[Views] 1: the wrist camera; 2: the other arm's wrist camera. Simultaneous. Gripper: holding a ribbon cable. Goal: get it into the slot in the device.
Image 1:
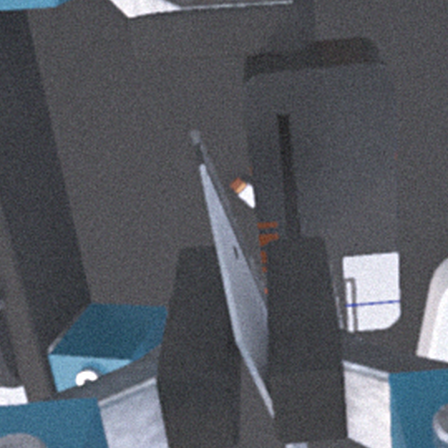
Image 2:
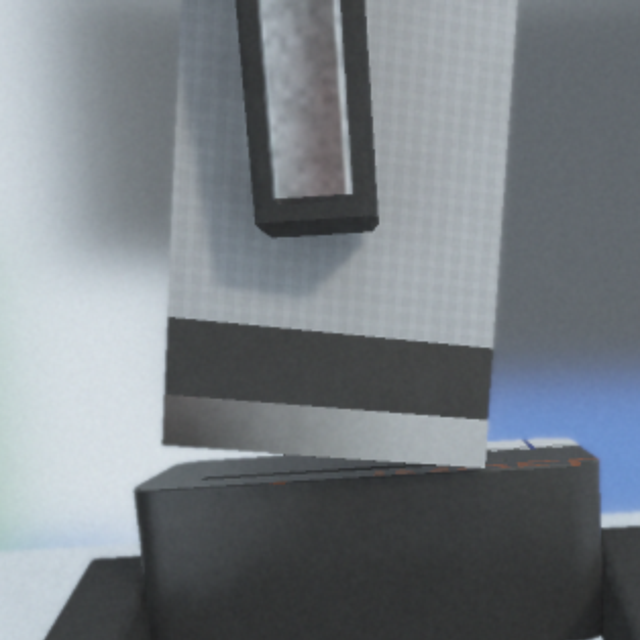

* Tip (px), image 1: (228, 210)
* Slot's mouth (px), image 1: (291, 207)
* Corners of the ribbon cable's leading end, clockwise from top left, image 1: (191, 133), (198, 130), (261, 278), (255, 280)
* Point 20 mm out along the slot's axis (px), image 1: (297, 274)
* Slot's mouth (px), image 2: (353, 469)
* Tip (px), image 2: (328, 457)
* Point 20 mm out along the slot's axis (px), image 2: (336, 240)
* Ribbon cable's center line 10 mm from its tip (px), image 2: (335, 333)
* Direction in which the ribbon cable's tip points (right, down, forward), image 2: [-0.06, 0.99, 0.08]
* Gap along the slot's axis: 2.3 mm
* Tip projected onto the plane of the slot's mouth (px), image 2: (330, 485)
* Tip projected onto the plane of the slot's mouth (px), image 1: (229, 204)
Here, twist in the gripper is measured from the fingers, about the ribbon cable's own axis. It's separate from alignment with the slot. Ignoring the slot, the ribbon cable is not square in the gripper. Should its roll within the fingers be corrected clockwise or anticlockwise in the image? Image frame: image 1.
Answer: Clockwise
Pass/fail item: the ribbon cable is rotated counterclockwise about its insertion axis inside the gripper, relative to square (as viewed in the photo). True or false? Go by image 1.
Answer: True
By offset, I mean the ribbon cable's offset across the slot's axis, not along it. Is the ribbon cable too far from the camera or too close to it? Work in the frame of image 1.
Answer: Too close to the camera, by 0.6 mm.
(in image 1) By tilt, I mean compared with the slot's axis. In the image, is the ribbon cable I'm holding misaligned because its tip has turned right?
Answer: No
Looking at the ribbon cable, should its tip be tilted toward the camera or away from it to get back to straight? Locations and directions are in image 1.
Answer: away
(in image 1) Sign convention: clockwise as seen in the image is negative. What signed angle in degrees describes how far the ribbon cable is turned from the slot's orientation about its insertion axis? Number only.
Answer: 14
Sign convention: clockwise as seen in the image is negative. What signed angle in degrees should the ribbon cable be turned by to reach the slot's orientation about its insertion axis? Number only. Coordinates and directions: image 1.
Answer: -14
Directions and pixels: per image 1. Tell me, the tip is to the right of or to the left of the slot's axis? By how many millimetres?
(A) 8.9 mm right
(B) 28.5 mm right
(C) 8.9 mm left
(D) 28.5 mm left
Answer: C
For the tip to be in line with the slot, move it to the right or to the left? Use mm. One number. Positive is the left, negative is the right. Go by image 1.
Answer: -8.9
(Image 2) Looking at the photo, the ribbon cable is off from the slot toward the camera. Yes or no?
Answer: Yes
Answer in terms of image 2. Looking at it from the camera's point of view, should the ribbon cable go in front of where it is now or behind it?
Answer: behind
